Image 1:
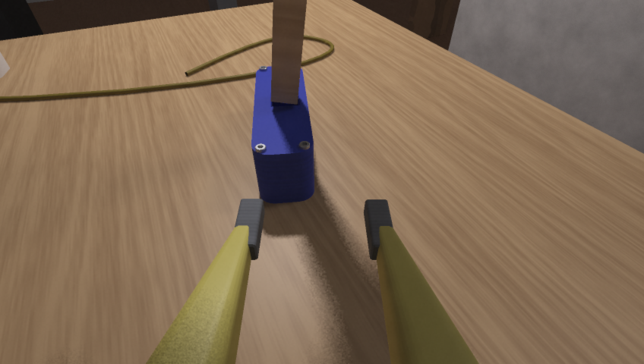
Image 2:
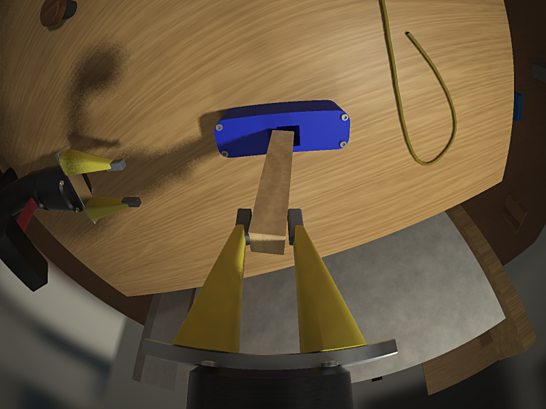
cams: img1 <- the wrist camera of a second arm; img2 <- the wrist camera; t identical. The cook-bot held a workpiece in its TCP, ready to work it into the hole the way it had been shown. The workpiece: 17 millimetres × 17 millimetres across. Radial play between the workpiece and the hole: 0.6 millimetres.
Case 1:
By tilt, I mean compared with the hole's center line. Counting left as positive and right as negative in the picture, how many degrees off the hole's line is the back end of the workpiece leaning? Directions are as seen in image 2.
8°

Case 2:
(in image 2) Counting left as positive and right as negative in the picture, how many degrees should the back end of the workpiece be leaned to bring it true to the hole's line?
-8°

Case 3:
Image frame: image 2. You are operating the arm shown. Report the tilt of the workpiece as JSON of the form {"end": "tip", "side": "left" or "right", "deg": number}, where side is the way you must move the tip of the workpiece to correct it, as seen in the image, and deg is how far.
{"end": "tip", "side": "left", "deg": 8}

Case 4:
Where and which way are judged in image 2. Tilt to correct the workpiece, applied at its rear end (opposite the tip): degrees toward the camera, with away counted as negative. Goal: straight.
6°

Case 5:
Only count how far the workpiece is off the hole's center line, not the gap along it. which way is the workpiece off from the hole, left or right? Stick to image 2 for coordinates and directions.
left

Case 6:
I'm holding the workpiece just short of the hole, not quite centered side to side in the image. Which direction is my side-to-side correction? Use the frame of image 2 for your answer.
Rightward.

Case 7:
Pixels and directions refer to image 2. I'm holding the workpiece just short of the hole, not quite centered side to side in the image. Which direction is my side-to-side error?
Leftward.

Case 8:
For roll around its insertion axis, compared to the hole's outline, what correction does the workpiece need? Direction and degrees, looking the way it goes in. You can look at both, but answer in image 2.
Counterclockwise 6°
